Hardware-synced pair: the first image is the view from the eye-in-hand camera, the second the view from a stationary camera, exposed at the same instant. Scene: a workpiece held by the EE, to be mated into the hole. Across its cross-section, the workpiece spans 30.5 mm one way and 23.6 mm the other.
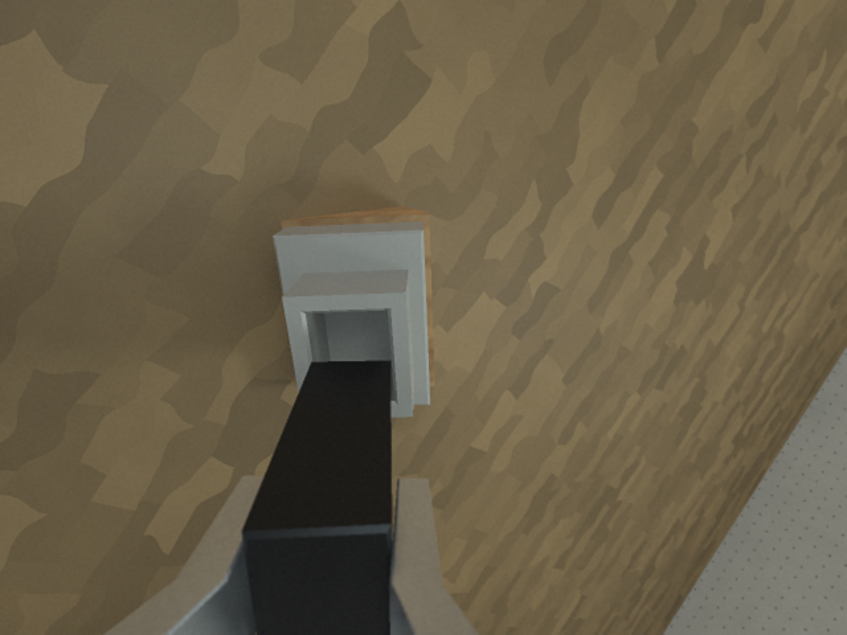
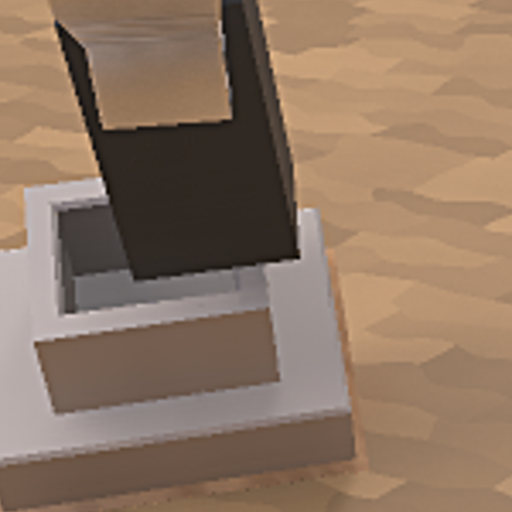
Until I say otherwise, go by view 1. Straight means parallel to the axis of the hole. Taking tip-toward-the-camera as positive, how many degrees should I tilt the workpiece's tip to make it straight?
5 degrees
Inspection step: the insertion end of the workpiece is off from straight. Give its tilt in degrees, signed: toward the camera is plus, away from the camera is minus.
-5°
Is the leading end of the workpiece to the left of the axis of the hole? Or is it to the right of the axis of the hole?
Right
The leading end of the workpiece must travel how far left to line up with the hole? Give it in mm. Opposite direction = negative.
4
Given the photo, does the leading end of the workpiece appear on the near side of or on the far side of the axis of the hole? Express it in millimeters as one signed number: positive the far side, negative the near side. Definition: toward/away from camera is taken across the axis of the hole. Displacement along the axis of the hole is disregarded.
13
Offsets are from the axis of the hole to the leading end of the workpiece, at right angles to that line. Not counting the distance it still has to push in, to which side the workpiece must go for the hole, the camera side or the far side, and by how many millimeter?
To the camera side, 13 mm.
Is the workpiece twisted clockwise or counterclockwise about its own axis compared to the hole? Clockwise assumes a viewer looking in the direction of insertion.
Clockwise
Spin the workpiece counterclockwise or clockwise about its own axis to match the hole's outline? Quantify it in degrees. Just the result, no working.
Counterclockwise, 3°
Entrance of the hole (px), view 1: [351, 360]
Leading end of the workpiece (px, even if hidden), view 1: [353, 404]
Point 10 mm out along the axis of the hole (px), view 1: [345, 376]
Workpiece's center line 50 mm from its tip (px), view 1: [334, 529]
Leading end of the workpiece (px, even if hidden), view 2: [216, 226]
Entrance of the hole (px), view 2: [144, 246]
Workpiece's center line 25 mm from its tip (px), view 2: [192, 133]
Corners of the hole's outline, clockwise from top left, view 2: [56, 207], [222, 184], [235, 287], [63, 311]
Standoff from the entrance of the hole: 3 mm
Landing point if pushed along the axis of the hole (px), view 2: [218, 237]
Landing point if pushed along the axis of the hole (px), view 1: [355, 398]
